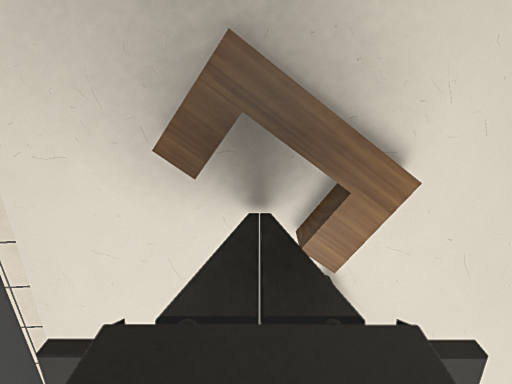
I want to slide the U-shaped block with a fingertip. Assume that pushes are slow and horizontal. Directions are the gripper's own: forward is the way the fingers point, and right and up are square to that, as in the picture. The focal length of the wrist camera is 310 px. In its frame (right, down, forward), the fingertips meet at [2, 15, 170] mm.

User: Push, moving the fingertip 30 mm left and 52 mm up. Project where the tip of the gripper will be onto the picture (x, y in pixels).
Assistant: [198, 122]

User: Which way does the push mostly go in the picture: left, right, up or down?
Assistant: up

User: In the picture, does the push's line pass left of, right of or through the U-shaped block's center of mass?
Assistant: Left of it

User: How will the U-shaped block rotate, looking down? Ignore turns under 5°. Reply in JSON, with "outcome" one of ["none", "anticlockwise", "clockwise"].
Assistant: {"outcome": "clockwise"}
